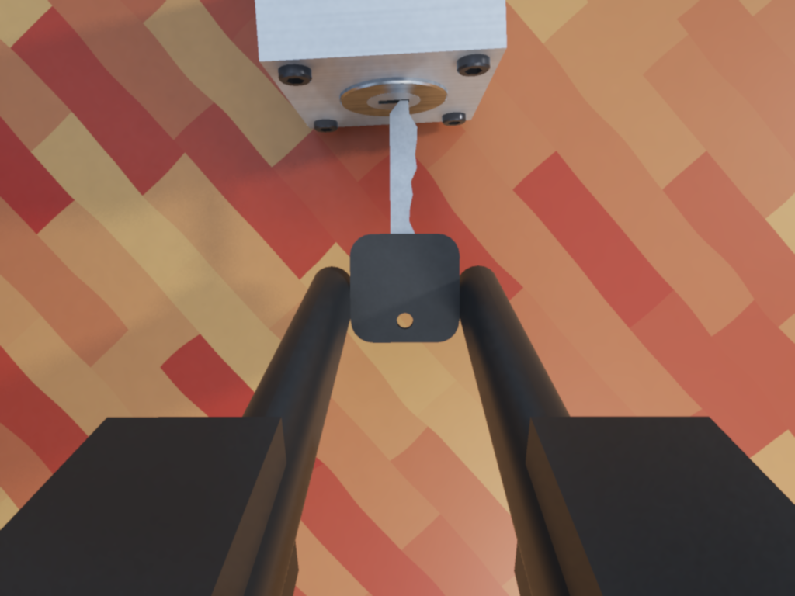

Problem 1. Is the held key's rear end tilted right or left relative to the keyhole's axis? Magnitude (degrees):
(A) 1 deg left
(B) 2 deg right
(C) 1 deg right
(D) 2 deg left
D

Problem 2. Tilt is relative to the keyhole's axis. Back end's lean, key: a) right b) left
b

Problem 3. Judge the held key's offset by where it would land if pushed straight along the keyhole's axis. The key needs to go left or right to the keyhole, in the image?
Left

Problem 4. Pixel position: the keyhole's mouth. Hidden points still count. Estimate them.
[393, 101]

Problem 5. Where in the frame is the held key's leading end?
[403, 102]

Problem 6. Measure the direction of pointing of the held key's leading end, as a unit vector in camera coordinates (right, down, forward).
[-0.01, -1.00, -0.09]

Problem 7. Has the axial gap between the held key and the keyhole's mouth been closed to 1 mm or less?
Yes

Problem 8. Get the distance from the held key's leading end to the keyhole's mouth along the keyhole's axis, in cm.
0.0

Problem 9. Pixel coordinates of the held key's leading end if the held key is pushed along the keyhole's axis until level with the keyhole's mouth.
[403, 101]

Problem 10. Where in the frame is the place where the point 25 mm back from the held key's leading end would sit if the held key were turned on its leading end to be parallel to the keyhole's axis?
[408, 207]
